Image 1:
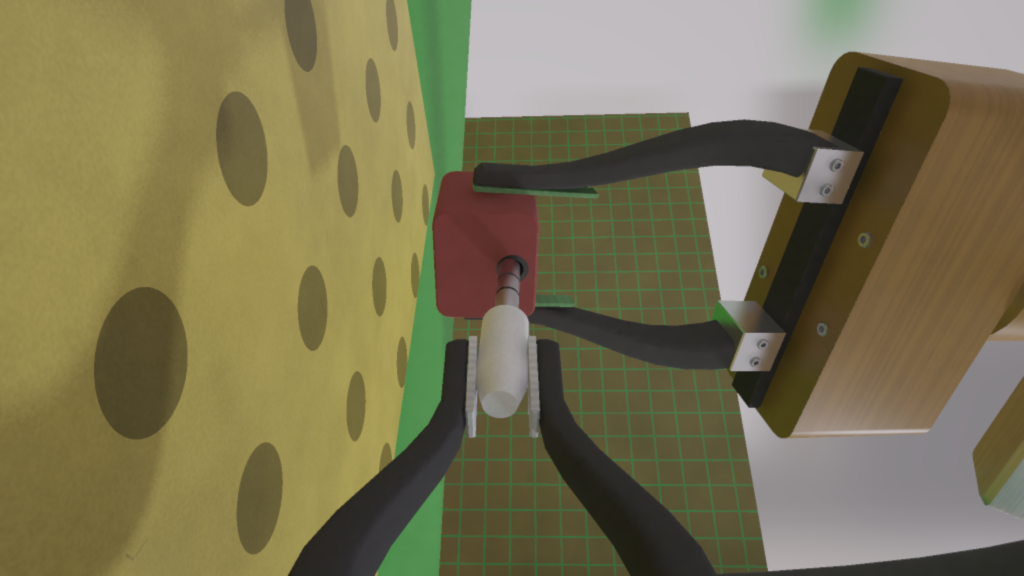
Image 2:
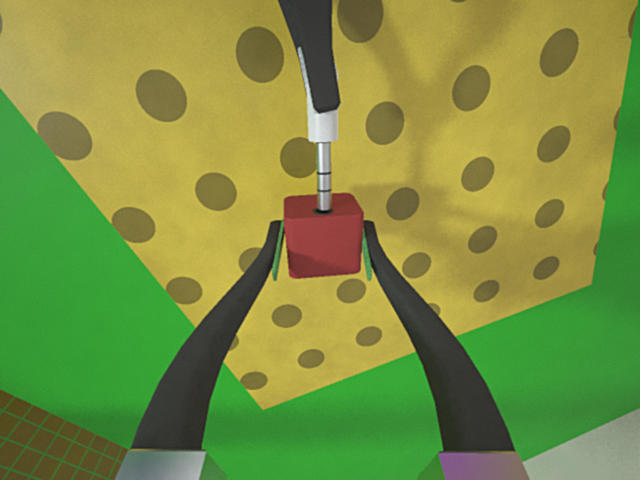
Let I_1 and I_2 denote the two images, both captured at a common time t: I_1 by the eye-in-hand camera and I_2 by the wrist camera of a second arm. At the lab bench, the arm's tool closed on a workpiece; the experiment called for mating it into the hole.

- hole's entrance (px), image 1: (512,269)
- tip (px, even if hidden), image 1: (509,266)
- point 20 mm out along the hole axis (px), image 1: (513,306)
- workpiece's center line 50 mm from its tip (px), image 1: (501,374)
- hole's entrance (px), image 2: (322,210)
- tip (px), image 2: (324,209)
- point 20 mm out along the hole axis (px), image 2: (321,166)
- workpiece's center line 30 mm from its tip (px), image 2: (323,140)
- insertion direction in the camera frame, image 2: [0.02, 0.87, 0.48]
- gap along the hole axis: 0.2 mm
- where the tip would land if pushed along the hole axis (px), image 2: (324,209)
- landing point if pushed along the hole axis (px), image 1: (509,266)
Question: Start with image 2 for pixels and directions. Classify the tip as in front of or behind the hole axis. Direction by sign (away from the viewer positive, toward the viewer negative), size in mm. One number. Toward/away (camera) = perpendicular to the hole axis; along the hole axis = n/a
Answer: 1.0
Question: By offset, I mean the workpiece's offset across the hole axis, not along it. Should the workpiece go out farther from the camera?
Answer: No
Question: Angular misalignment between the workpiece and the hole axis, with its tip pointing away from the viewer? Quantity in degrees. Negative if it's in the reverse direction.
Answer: -2
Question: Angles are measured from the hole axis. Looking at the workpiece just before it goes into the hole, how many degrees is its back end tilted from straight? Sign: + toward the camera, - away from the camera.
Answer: -2°
